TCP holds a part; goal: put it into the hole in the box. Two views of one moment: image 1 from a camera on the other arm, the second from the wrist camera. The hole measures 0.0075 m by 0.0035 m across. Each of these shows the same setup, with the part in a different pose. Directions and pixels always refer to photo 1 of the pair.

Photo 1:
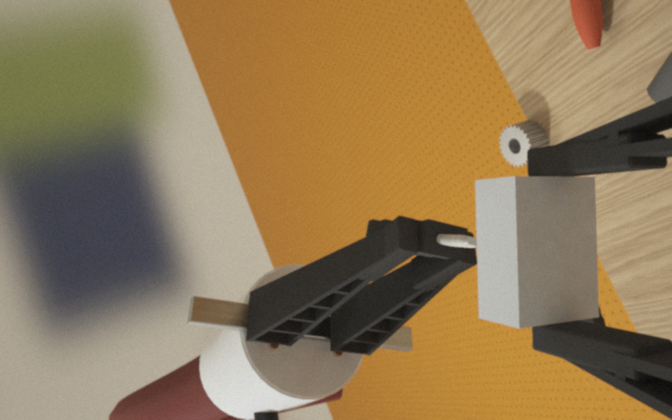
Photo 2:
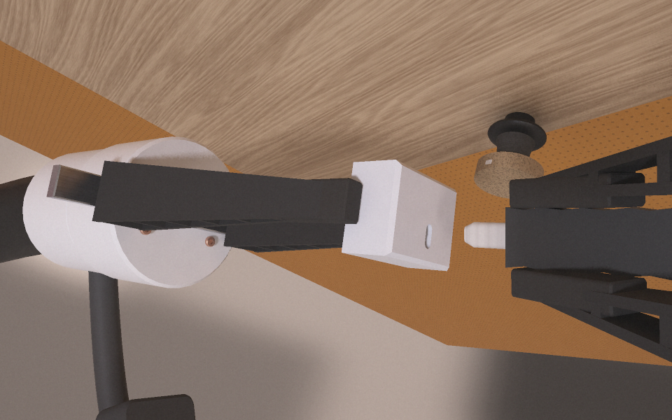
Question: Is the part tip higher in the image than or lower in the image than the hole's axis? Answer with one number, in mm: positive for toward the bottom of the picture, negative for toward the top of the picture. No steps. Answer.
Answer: 1

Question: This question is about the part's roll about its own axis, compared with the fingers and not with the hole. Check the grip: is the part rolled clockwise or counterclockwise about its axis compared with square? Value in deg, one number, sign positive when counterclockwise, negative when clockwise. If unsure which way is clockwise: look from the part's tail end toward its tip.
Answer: 0

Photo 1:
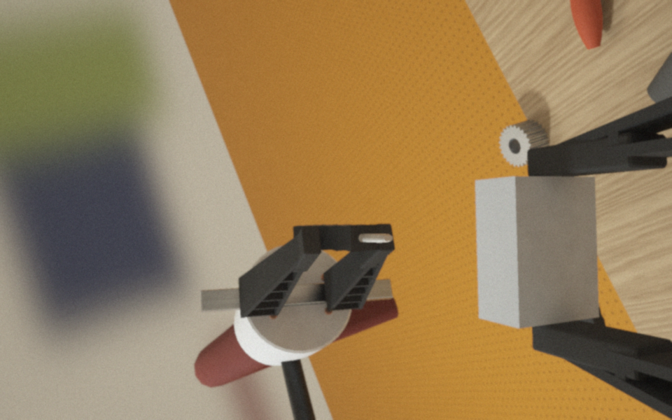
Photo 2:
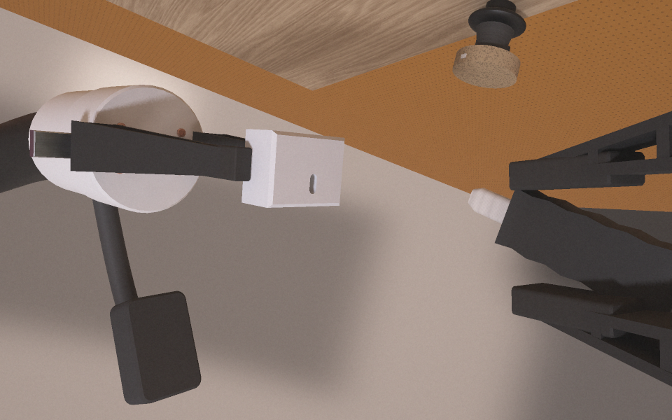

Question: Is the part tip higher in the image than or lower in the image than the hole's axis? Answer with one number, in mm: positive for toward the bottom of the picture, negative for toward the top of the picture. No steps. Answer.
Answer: 1

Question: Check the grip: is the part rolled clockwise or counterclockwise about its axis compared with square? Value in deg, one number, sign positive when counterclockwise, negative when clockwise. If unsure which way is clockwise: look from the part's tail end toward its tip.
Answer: 0

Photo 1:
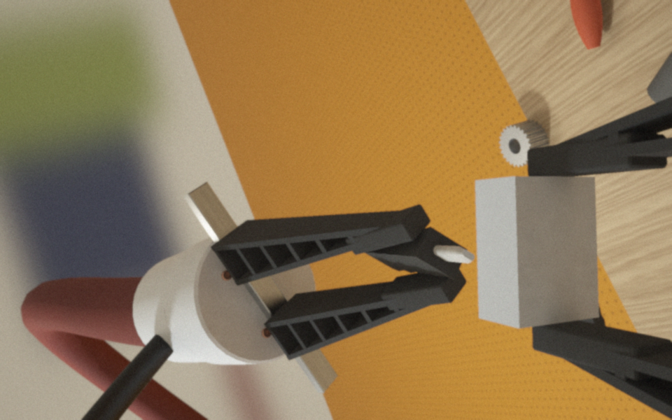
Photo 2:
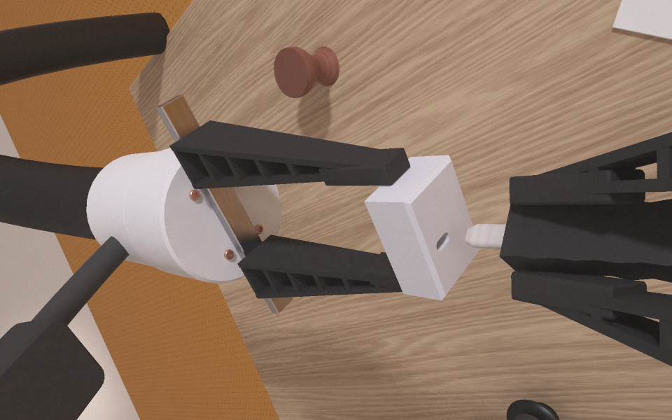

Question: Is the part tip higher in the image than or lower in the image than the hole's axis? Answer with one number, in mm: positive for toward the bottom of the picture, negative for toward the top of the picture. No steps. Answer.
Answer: 5

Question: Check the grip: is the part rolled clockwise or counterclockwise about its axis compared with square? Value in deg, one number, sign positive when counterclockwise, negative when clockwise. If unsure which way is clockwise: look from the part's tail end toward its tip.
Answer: -27

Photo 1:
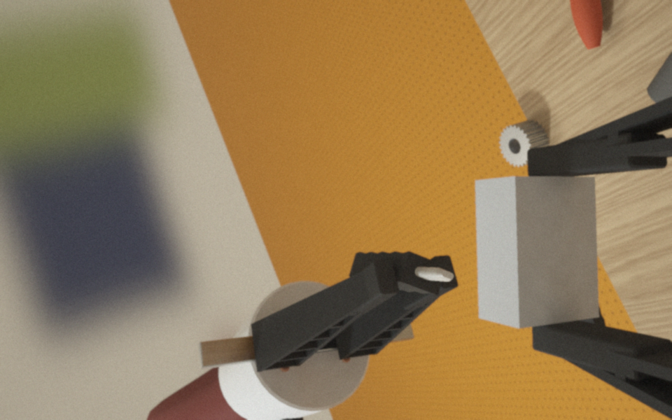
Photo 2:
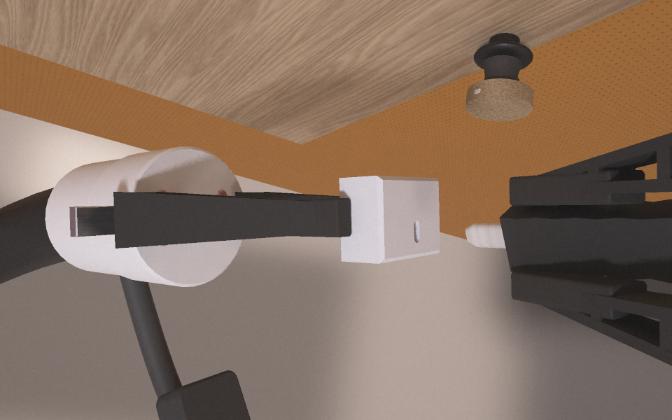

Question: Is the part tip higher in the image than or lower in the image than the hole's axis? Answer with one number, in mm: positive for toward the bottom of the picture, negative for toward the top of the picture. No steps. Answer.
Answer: 12

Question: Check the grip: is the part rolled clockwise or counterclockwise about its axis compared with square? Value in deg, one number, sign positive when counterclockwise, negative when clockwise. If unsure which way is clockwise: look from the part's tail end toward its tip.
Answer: 22

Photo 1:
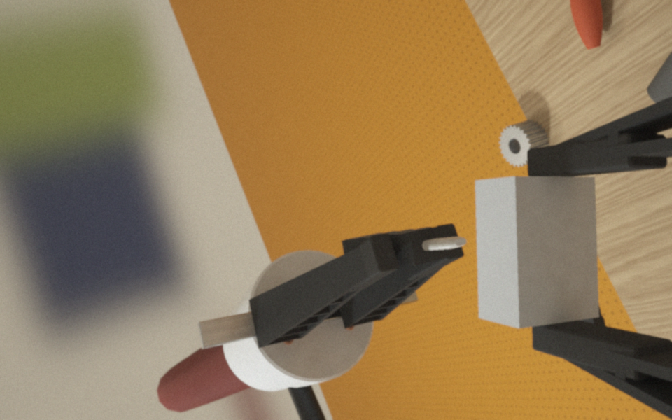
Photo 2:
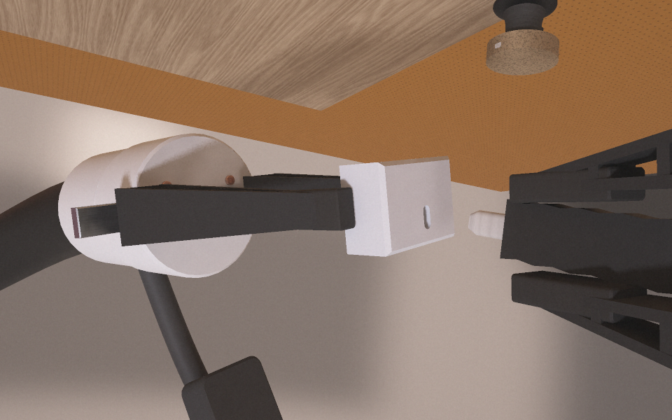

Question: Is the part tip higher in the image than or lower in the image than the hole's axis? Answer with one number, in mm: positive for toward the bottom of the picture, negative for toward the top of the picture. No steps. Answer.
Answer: 1

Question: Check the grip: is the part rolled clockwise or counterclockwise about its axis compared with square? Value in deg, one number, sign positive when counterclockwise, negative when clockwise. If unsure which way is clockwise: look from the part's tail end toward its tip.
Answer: -2

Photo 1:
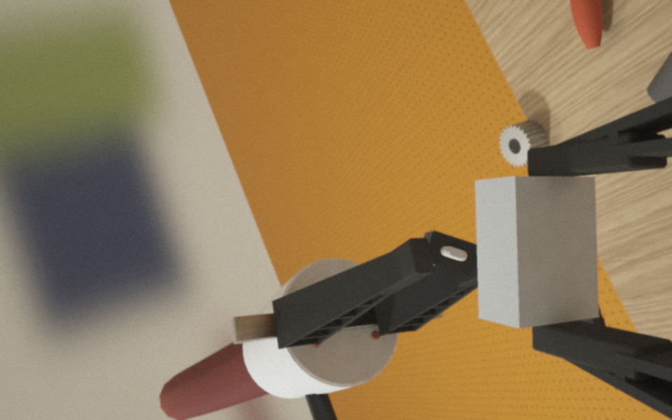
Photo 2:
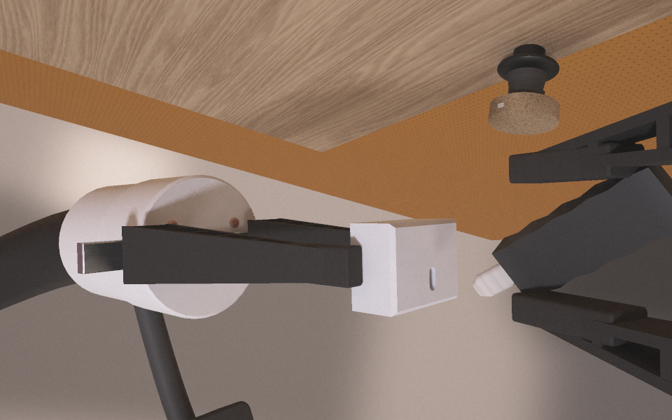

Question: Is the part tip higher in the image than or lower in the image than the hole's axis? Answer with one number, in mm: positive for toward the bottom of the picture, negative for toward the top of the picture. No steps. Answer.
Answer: 5

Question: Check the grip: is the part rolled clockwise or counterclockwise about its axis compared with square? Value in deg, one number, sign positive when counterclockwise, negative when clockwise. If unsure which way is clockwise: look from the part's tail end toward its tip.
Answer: 22
